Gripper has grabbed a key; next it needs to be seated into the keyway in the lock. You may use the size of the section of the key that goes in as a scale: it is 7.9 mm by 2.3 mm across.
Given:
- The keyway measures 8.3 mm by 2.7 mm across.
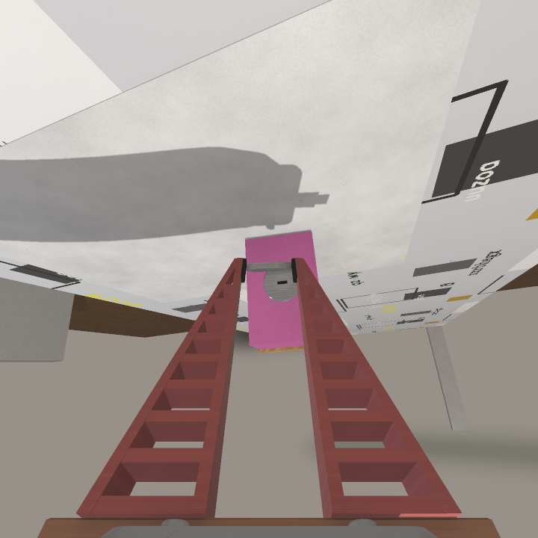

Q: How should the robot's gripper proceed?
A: Swing the key's rear end 6° to the right and 14° further from the camera, pivoting on its tip. Turn it 4° anticlockwise, as seen from its rear end. Shift the key 0.001 m to the left and 0.003 m further from the camera. Then push it straight in.

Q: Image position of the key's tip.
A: [278, 270]

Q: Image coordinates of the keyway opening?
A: [282, 282]

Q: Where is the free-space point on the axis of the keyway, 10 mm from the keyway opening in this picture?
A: [281, 278]

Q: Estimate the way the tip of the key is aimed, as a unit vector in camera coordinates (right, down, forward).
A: [0.17, 0.06, 0.98]

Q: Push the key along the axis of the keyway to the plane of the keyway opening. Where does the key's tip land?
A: [284, 285]
